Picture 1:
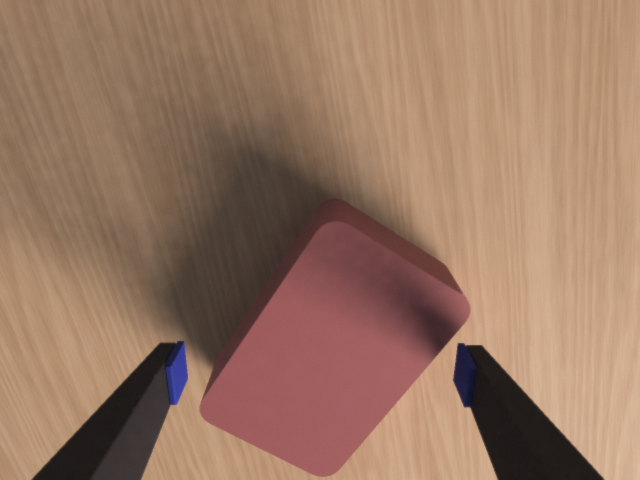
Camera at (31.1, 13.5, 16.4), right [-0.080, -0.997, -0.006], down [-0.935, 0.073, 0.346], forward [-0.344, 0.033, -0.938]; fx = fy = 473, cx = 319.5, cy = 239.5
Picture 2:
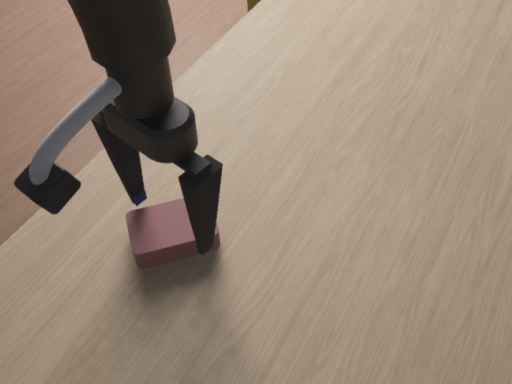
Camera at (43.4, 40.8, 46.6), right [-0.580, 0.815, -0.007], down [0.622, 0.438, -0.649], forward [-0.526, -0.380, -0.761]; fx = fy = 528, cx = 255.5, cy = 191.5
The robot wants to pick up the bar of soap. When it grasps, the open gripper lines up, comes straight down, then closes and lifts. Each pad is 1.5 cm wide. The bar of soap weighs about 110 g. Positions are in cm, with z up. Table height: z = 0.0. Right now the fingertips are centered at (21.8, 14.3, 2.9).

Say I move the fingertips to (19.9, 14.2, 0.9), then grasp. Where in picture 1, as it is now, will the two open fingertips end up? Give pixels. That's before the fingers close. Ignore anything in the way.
(213, 371) and (444, 373)

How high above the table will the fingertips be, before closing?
0.9 cm

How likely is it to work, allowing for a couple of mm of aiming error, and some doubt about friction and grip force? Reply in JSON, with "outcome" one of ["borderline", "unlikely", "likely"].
{"outcome": "borderline"}

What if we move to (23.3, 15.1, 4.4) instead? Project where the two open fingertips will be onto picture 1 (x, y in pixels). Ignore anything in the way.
(137, 349) and (442, 352)

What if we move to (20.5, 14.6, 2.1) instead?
(190, 378) and (439, 380)

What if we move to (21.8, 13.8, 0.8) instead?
(215, 326) and (454, 328)

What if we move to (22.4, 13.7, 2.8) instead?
(201, 341) and (471, 344)
